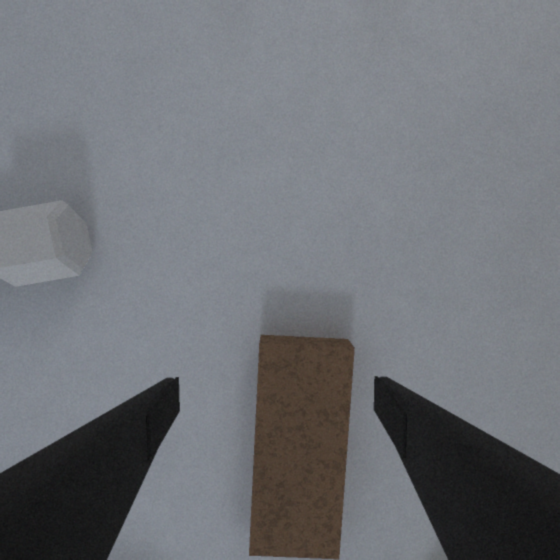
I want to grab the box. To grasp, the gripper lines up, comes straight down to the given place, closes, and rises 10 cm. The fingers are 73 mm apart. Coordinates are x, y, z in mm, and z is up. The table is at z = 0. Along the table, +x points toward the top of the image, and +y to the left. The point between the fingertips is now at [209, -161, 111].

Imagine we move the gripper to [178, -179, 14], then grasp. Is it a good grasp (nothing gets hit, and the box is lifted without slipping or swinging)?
Yes

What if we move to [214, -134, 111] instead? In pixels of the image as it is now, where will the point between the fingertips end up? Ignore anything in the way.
[206, 379]

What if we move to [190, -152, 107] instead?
[254, 433]

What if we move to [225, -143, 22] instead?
[246, 309]

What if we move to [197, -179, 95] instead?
[319, 405]
